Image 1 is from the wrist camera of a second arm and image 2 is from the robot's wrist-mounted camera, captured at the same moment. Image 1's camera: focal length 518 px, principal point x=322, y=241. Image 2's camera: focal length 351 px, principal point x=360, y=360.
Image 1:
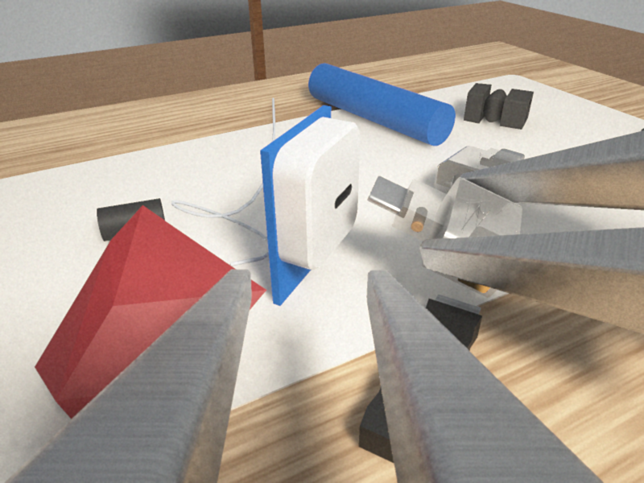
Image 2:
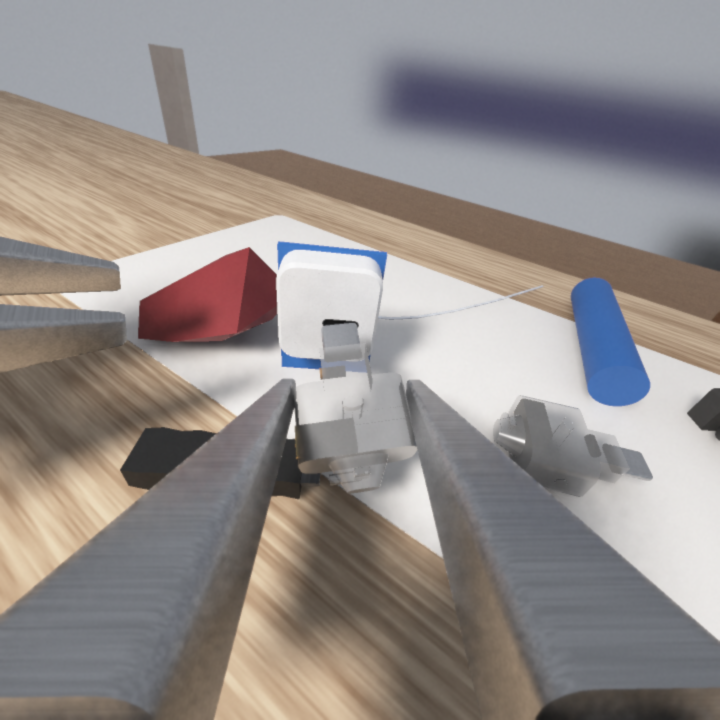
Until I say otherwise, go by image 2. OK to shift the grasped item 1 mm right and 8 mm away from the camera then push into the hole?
Not yet. Tilt the grasped item's tail end 9 degrees left and 21 degrees towards the camera, pivoting on its leading end. Turn it 6 degrees clockwise, as seen from its tail end. Then make that move, and guide it straight in.
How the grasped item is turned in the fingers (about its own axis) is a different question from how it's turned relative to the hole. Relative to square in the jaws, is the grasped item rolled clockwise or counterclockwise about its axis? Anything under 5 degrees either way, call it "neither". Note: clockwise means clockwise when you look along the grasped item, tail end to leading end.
neither
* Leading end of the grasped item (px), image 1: x=372, y=187
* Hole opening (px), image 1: x=343, y=196
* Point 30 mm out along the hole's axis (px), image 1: x=406, y=211
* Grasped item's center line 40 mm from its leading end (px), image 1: x=456, y=227
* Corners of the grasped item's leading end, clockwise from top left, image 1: x=378, y=174, x=369, y=195, x=366, y=201, x=375, y=180
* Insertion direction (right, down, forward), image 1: [-0.89, -0.25, 0.38]
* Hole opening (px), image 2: x=340, y=324
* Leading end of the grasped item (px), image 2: x=338, y=326
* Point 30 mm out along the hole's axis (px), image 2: x=339, y=361
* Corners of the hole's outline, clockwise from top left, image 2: x=324, y=319, x=357, y=322, x=356, y=329, x=323, y=326
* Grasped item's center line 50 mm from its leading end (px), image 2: x=354, y=429
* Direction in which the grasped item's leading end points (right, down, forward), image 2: [-0.15, -0.87, 0.47]
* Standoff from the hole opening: 14 mm
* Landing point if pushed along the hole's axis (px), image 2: x=339, y=310
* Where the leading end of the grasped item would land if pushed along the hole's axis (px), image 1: x=342, y=180
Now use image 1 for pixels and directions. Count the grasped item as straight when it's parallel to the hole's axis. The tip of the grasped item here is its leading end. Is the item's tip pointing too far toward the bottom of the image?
No
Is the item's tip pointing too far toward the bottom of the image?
No
